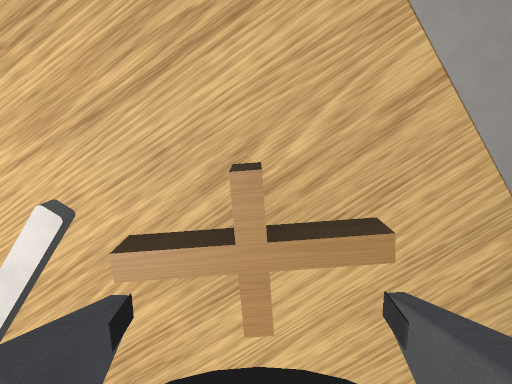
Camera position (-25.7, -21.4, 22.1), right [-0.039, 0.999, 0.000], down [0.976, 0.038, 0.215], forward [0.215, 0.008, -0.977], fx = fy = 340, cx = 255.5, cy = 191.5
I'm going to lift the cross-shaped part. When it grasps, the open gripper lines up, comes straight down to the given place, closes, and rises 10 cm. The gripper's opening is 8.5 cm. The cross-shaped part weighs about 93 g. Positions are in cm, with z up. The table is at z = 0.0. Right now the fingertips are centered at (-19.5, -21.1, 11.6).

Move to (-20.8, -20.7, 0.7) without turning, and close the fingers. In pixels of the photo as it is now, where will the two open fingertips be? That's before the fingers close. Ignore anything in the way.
(197, 196) and (328, 194)

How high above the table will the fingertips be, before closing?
0.7 cm

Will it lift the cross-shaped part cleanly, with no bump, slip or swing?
Yes.

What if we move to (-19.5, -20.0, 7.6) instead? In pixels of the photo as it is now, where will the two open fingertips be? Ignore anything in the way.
(188, 258) and (374, 256)

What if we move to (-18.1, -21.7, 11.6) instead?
(114, 340) and (358, 338)

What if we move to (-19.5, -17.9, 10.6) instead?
(226, 293) and (456, 291)

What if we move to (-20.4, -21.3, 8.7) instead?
(150, 247) and (353, 245)

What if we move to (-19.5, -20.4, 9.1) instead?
(170, 272) and (375, 270)

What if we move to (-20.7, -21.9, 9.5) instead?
(127, 247) and (344, 245)

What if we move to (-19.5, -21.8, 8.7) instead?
(140, 267) and (340, 265)

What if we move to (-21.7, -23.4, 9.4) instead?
(90, 221) and (308, 219)
